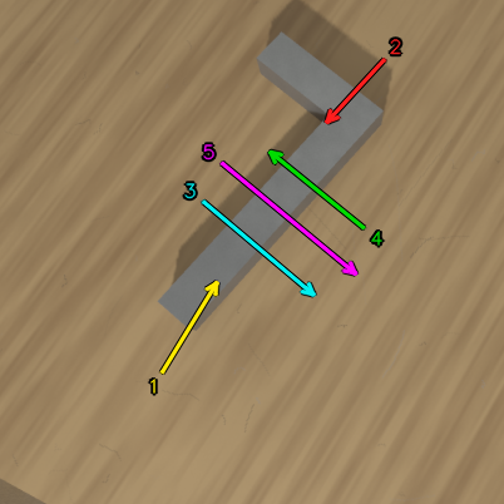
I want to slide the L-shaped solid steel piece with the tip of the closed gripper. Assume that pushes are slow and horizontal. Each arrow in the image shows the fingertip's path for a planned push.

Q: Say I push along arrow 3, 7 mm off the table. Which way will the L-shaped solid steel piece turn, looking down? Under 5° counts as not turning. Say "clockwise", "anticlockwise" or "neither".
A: anticlockwise
